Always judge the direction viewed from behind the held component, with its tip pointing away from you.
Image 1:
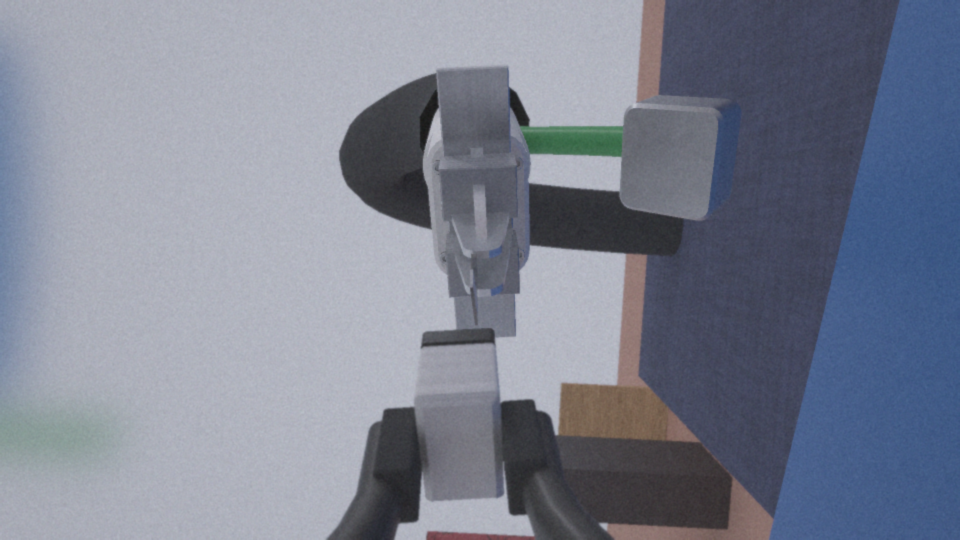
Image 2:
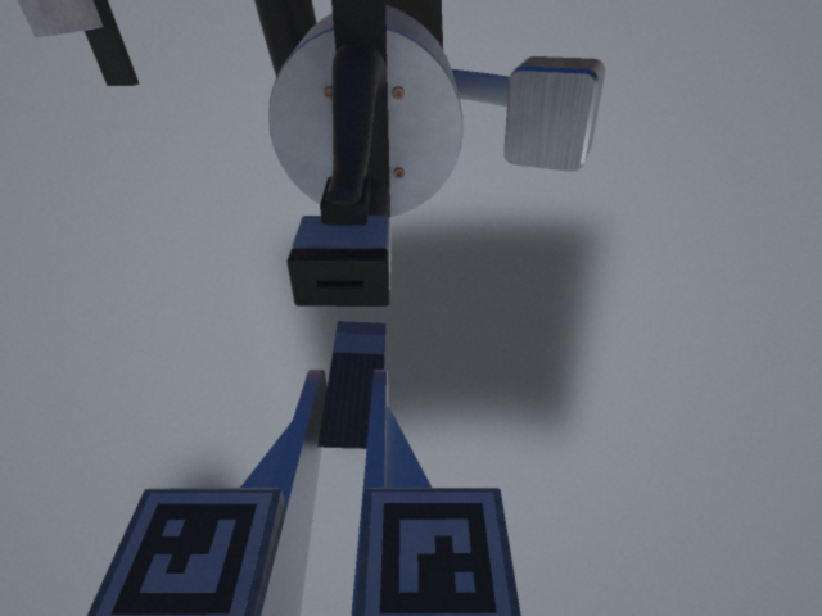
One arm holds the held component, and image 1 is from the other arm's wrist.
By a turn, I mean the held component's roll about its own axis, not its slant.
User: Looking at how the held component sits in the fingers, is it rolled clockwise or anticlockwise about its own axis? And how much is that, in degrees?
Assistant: clockwise, 4°
